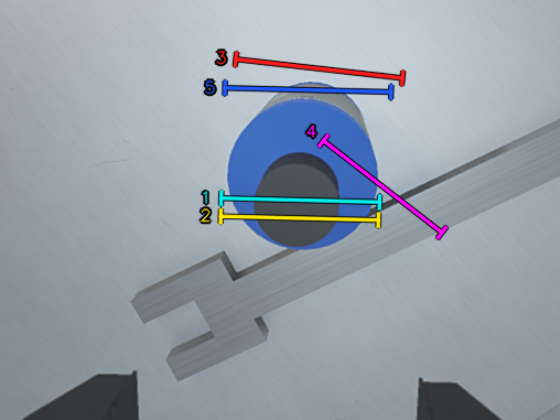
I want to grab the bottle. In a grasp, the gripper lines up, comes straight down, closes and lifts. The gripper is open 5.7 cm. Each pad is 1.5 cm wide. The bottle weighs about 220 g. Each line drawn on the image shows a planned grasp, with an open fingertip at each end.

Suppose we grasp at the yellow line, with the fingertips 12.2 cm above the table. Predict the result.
It's held firmly, and lifts cleanly.
